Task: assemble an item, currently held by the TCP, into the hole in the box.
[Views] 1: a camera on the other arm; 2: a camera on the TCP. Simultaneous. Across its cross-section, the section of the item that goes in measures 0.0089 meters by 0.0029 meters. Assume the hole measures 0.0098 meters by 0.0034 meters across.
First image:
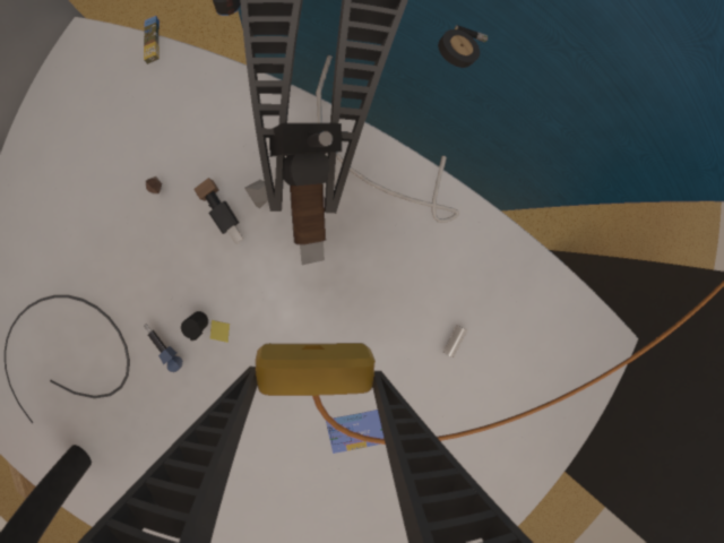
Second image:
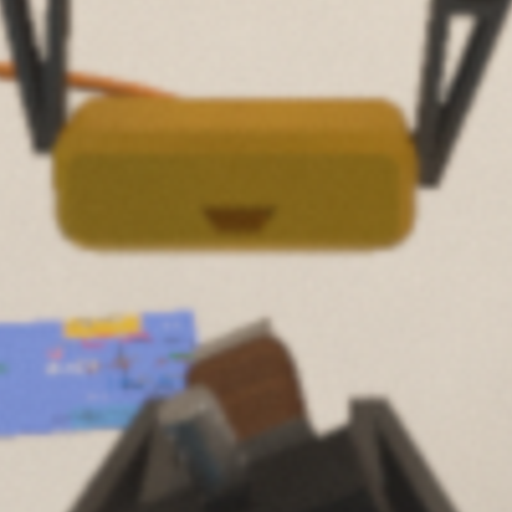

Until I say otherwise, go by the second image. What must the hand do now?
Swing the item's tail end 6° to the left and 4° further from the camera, pivoting on its tip. Roll it 21° clockwise, as seen from its tail end. Shift the item 1.0 mm to the left and 2.1 mm further from the camera. Then slide it straight in.
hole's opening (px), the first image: [313, 347]
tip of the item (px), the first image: [311, 261]
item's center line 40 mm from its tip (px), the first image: [304, 147]
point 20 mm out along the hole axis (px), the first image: [313, 302]
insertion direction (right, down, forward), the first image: [-0.07, 0.96, 0.28]
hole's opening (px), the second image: [238, 220]
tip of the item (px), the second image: [235, 342]
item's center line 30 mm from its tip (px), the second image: [260, 492]
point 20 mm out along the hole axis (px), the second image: [231, 289]
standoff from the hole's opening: 36.4 mm
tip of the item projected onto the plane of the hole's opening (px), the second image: [248, 206]
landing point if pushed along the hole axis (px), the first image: [310, 350]

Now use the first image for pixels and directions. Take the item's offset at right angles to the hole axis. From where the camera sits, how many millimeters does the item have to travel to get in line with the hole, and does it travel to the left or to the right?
1.2 mm, to the right
